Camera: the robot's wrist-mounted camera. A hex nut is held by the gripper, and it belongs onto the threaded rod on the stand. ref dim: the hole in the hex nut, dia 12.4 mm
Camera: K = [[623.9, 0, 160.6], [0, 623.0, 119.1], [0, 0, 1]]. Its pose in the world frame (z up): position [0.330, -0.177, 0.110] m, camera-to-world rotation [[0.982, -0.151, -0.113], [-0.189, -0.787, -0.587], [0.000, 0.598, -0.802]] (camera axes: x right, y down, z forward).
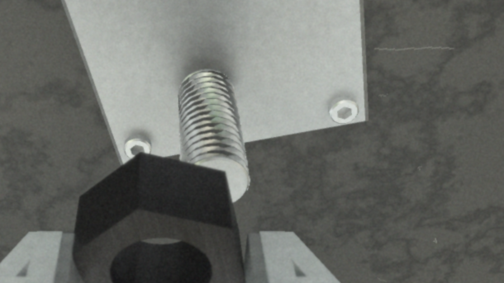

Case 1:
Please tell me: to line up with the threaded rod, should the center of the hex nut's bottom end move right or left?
right
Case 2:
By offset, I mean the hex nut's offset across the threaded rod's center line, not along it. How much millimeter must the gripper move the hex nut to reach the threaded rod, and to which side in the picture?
8.4 mm to the right
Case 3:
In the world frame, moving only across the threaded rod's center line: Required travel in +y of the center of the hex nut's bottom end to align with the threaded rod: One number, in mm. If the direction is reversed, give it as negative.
-14.5
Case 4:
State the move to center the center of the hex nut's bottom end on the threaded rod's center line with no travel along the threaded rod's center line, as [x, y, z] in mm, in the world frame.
[6.7, -14.5, 0.0]
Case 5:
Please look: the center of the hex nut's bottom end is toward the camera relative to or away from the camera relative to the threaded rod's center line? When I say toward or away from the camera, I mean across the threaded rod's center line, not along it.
toward
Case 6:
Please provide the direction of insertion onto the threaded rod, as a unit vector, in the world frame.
[0.00, 0.00, -1.00]
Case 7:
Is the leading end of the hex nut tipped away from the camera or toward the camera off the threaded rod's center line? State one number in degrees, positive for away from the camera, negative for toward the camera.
0
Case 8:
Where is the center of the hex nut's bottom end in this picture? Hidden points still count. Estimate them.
(161,212)
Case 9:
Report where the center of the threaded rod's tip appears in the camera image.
(215,184)
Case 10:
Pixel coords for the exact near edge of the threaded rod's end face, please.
(215,158)
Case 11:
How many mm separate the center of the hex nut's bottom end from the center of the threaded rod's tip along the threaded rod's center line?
19.6 mm
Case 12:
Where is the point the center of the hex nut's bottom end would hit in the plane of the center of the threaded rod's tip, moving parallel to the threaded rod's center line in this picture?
(161,123)
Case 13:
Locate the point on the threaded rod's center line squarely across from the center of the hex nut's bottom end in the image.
(225,275)
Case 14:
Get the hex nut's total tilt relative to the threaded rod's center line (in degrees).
0 deg
